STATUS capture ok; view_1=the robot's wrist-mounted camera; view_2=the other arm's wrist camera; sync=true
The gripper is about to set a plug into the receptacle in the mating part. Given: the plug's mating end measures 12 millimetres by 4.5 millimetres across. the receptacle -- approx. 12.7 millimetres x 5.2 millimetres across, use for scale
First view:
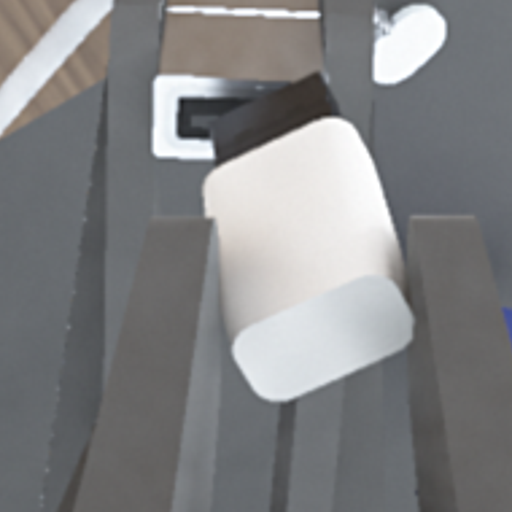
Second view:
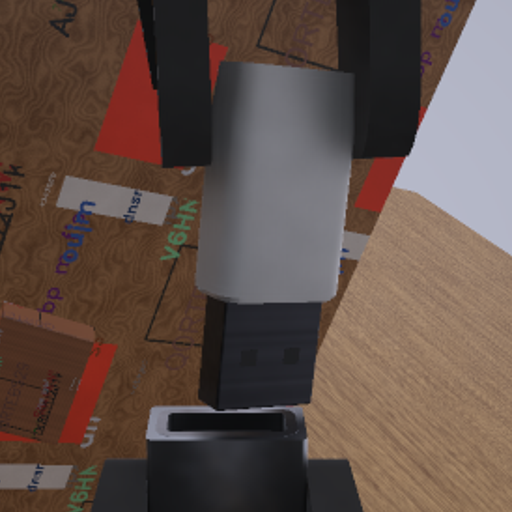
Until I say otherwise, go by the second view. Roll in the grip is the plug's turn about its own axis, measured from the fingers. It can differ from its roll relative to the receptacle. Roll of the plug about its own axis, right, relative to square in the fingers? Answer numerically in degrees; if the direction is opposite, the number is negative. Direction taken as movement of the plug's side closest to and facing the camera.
24.3

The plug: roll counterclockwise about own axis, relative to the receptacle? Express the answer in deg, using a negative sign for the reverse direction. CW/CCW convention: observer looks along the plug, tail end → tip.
28.4

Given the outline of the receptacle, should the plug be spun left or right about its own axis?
left

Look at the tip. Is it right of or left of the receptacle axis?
right

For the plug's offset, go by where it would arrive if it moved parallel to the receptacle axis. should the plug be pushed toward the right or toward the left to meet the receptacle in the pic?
toward the left

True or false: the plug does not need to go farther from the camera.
True

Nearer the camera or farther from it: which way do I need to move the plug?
Nearer the camera.

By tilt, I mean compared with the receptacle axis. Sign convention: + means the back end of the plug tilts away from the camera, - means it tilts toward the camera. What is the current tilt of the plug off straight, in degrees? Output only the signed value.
+4.5

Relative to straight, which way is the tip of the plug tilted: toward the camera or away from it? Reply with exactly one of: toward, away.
toward

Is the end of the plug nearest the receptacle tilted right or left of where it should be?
left
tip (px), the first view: (273, 112)
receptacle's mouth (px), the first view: (240, 120)
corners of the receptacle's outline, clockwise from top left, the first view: (176, 94), (307, 100), (303, 144), (175, 139)
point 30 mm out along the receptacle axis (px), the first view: (240, 323)
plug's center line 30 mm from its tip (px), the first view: (314, 295)
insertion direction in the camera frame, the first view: [-0.02, -0.53, 0.85]
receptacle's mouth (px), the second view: (226, 422)
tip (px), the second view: (254, 402)
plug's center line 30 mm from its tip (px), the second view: (282, 123)
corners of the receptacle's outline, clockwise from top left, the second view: (168, 413), (284, 413), (287, 432), (166, 432)
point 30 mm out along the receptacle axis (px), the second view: (226, 142)
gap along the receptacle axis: 1.6 mm
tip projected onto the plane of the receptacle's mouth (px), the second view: (254, 415)
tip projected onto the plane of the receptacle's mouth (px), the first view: (272, 104)

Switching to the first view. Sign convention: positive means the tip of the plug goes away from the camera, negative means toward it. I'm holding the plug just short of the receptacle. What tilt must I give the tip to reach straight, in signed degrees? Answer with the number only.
-4.1

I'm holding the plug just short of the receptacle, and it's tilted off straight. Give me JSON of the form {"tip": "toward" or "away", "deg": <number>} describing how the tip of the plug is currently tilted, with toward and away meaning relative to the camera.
{"tip": "away", "deg": 4.1}
